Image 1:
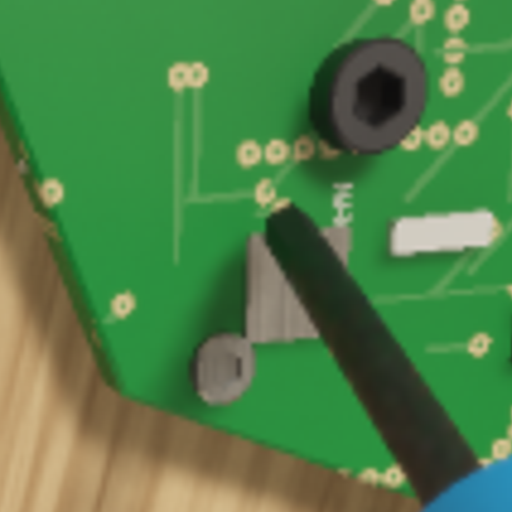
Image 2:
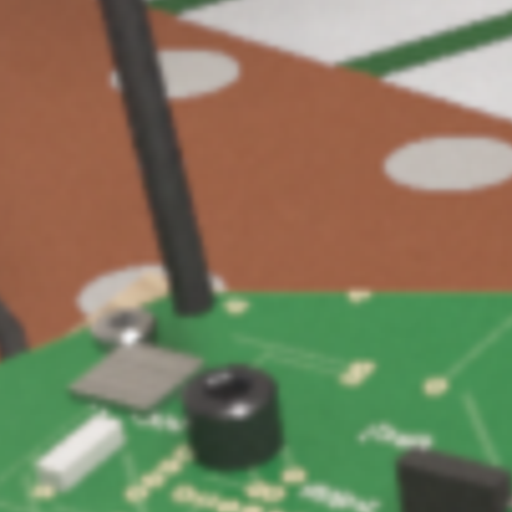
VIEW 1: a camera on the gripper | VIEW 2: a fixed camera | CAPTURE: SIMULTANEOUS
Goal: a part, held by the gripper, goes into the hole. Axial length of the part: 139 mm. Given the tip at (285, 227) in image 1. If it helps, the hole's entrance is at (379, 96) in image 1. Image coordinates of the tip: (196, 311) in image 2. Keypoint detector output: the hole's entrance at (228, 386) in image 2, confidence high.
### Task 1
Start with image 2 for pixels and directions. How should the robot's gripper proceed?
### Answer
Tilt the part's back end 5 deg to the right and 11 deg toward the viewer, pivoting on its tip. Roll it 4 deg anticlockwise, as seen from its back end. Move the part 1.9 mm to the right and 12.4 mm toward the viewer. Then slide it straight in.
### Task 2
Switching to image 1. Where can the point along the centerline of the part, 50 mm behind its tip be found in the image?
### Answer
(424, 441)
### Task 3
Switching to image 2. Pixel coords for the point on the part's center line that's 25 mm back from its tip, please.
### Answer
(134, 55)
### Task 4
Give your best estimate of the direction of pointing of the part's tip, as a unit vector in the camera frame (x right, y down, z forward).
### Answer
[0.23, 0.96, 0.15]
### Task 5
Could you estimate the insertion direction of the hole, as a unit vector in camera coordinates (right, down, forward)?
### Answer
[0.14, 0.93, 0.33]
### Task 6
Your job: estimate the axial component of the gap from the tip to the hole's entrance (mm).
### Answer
1.4 mm
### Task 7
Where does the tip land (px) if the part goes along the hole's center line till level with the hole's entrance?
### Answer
(198, 324)
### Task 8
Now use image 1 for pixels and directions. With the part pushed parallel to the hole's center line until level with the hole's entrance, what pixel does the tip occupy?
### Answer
(281, 226)
